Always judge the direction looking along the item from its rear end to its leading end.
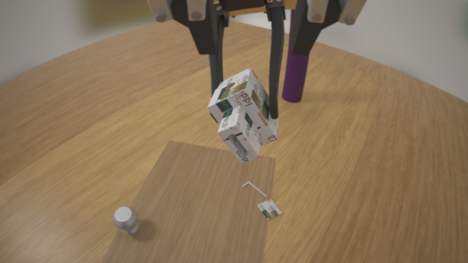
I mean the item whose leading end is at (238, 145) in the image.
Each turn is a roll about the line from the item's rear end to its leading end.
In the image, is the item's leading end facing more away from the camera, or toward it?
toward
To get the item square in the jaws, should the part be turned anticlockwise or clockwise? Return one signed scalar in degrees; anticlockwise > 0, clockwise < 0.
+21
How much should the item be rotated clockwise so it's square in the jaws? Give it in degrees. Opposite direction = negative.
-21
